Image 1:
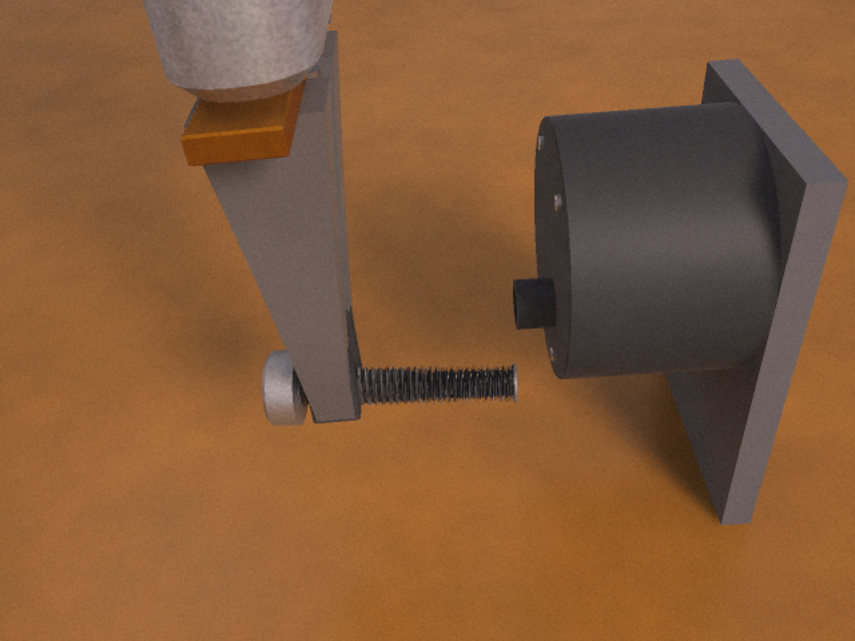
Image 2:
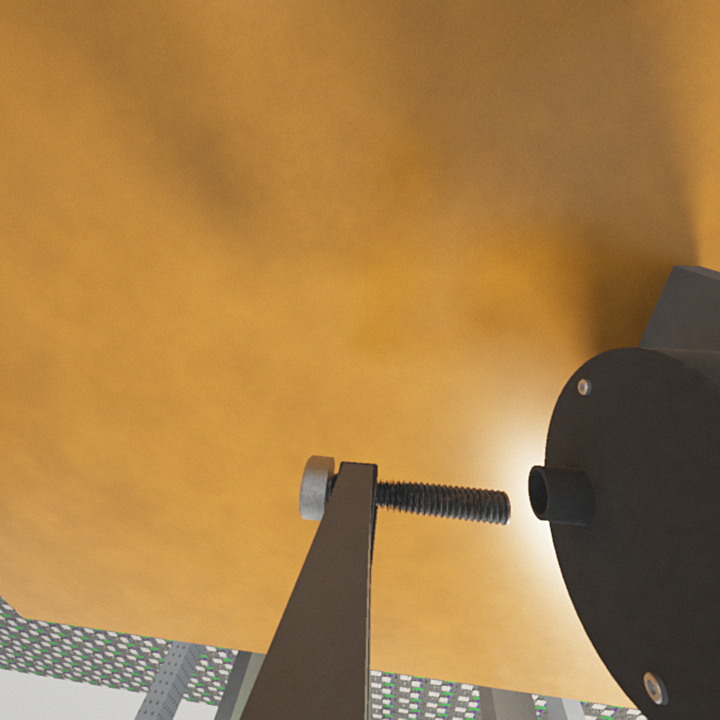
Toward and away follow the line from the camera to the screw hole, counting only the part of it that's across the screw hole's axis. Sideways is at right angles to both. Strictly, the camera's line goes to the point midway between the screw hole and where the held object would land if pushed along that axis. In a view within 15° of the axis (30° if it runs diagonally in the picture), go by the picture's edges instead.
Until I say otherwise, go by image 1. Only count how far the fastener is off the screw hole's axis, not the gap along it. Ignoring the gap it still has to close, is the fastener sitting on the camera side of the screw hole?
Yes
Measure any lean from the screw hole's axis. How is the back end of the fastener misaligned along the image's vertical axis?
Tilted up
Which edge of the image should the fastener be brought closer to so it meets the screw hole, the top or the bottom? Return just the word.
top
